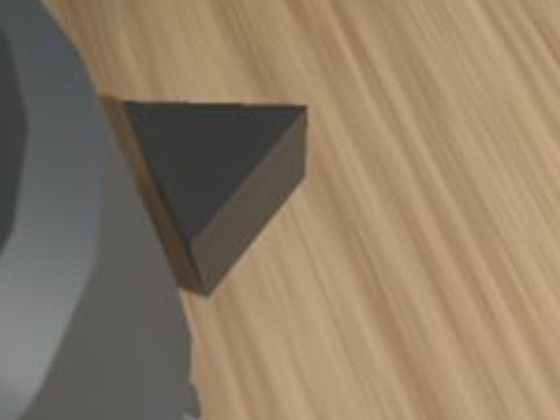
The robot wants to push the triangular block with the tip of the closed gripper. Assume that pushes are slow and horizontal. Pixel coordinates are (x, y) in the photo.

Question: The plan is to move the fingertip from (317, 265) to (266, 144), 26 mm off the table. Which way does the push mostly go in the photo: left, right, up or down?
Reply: up

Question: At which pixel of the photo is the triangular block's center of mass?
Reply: (214, 184)

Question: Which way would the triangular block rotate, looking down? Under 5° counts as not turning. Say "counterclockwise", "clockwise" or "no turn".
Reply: counterclockwise
